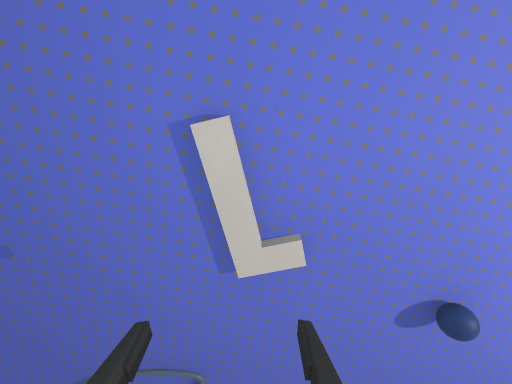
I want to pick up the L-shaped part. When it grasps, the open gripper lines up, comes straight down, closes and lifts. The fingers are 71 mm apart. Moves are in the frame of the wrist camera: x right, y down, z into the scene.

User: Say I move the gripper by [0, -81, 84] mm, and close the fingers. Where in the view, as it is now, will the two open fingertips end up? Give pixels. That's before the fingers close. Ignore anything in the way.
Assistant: [195, 173] and [280, 173]

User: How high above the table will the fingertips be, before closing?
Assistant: 5 mm

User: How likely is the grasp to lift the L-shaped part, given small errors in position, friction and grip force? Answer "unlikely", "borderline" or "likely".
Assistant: likely

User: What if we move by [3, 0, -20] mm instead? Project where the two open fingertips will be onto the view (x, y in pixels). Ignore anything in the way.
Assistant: [136, 355] and [312, 354]

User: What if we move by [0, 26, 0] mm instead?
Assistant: [151, 380] and [297, 379]

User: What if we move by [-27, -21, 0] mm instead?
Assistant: [95, 285] and [241, 284]

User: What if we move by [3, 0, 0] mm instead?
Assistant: [157, 327] and [303, 326]

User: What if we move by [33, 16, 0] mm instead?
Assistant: [220, 361] and [366, 360]

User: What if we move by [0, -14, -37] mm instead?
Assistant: [103, 349] and [316, 347]
